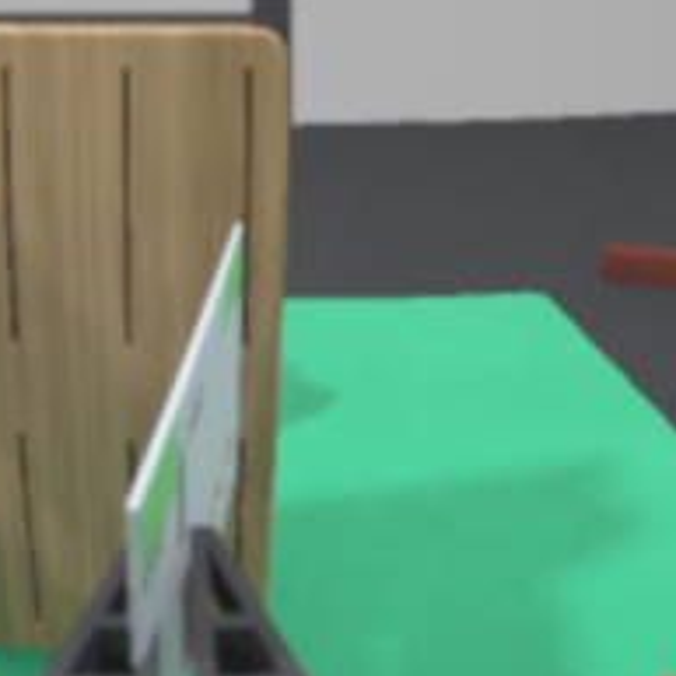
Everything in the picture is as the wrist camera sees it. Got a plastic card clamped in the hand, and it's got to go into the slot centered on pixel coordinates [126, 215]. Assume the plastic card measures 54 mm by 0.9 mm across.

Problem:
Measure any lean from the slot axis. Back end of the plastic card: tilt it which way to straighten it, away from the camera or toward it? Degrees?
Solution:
Toward the camera, 1.9°
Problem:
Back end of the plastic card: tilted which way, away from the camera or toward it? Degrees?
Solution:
Away from the camera, 1.9°
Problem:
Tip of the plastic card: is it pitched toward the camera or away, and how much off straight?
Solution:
Toward, 1.9°
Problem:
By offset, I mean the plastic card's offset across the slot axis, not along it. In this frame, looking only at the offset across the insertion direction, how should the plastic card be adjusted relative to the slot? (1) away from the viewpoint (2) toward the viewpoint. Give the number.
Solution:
2
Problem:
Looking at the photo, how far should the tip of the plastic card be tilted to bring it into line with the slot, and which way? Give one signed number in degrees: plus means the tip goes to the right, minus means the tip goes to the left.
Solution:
-10.4°
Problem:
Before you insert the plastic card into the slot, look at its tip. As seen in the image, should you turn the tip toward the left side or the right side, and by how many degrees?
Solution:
The left side, 10.4 degrees
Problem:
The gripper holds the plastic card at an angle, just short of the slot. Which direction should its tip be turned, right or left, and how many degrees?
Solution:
Left, 10.4 degrees
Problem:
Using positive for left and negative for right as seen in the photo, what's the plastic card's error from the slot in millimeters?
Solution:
-20.0 mm
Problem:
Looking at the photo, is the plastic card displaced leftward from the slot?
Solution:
No
